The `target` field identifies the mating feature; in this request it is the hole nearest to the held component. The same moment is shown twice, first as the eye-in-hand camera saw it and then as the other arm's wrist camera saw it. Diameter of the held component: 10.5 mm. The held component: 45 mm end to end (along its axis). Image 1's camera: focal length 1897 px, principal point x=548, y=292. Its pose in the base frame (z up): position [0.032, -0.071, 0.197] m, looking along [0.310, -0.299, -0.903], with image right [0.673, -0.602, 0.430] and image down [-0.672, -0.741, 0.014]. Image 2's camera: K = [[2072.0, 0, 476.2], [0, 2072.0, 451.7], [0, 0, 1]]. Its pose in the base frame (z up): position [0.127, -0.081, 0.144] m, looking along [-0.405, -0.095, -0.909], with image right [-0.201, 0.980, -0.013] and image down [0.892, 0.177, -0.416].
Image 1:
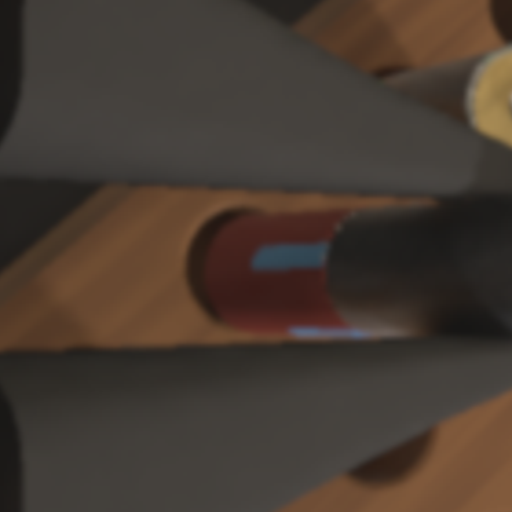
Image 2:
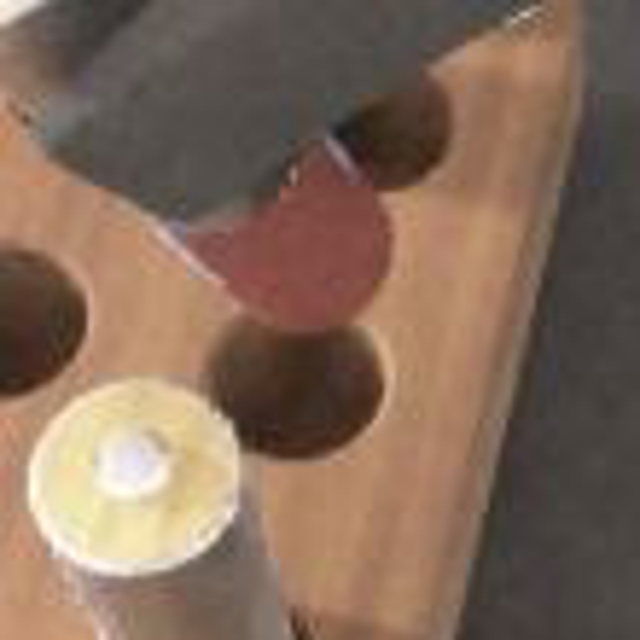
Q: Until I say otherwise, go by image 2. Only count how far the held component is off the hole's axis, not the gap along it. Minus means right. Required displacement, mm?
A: 2 mm
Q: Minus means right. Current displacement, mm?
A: -2 mm
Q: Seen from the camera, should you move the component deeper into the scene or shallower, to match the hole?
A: Shallower
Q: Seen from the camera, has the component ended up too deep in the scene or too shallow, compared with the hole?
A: Too deep
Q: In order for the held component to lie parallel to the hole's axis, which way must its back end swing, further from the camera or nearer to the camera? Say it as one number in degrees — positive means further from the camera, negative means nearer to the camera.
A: +8.2
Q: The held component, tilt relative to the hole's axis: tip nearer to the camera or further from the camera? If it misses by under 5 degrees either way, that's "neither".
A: Further
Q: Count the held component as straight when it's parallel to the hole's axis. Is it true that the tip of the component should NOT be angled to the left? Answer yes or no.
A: no
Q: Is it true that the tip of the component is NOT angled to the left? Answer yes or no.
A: yes
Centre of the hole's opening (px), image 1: x=246, y=266
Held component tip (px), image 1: x=254, y=274
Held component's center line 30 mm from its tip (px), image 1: x=472, y=268
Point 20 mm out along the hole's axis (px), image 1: x=313, y=266
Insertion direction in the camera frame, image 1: [-0.43, -0.01, 0.90]
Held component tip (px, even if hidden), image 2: x=312, y=252
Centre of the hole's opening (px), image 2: x=298, y=376
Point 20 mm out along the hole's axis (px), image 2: x=265, y=218
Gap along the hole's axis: 12 mm
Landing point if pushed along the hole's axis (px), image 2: x=328, y=346
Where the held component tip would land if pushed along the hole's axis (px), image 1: x=216, y=273
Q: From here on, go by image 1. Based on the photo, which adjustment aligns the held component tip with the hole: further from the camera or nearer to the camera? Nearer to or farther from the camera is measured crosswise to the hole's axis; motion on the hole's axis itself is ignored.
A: Further
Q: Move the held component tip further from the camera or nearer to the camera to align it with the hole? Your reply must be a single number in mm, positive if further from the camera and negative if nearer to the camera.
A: +3
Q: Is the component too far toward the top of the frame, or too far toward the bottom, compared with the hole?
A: Too far toward the bottom
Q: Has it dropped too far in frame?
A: Yes
